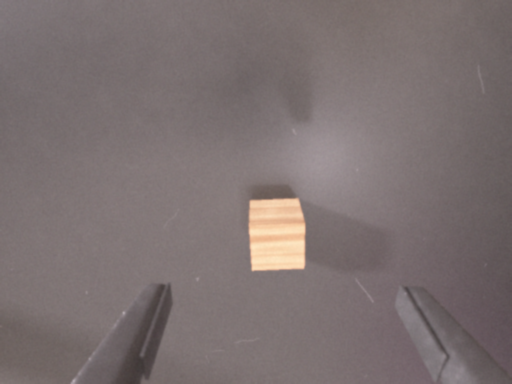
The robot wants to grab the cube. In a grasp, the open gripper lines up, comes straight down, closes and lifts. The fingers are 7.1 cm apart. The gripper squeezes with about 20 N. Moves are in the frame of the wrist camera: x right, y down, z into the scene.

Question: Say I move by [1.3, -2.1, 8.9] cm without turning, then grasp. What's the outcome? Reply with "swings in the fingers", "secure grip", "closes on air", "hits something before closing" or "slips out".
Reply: secure grip

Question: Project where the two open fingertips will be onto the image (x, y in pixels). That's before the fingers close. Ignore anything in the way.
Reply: [232, 210] and [353, 212]
